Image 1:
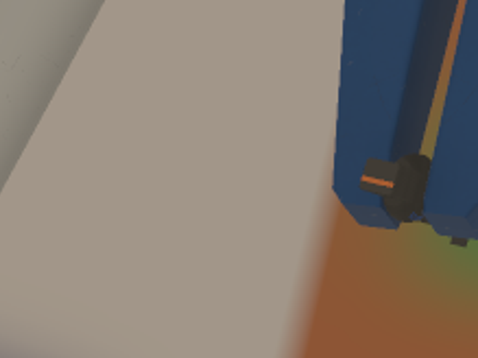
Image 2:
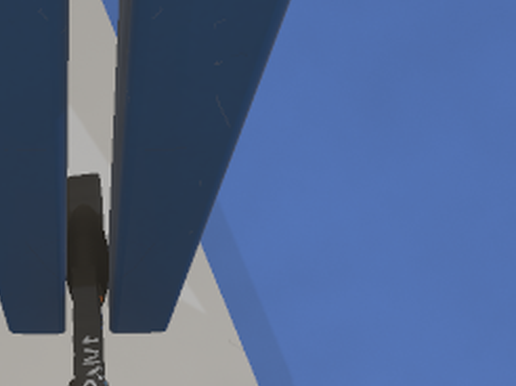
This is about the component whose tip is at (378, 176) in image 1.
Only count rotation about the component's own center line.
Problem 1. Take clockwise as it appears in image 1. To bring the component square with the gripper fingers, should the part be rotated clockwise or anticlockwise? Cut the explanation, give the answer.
Anticlockwise
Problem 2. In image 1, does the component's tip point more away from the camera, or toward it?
Toward
